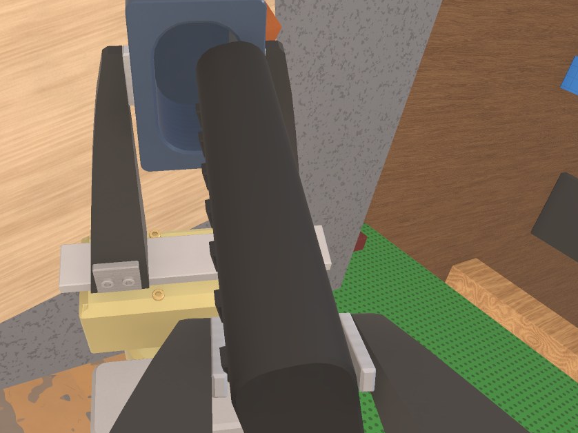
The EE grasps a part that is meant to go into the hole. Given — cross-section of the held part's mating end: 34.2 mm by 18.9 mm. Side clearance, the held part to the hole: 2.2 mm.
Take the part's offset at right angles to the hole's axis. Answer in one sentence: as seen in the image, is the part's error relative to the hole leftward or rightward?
Its error is rightward.
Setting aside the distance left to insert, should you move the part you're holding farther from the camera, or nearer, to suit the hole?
Nearer
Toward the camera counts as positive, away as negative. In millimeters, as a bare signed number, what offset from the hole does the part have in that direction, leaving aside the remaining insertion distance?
-3
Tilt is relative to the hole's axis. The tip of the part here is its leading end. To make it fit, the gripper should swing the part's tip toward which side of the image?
Left
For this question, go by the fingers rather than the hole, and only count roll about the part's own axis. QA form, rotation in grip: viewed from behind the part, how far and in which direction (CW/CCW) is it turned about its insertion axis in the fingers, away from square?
13° CCW
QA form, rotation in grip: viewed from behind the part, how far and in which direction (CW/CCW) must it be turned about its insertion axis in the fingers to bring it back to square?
13° CW
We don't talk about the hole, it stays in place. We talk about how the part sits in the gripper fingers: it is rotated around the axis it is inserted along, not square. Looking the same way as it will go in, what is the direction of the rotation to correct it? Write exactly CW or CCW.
CW
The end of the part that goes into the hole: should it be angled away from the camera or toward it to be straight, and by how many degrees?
Away from the camera, 3°
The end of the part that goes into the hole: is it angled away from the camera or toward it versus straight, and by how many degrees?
Toward the camera, 3°
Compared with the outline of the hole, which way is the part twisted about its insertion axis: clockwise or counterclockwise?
It's twisted counterclockwise.
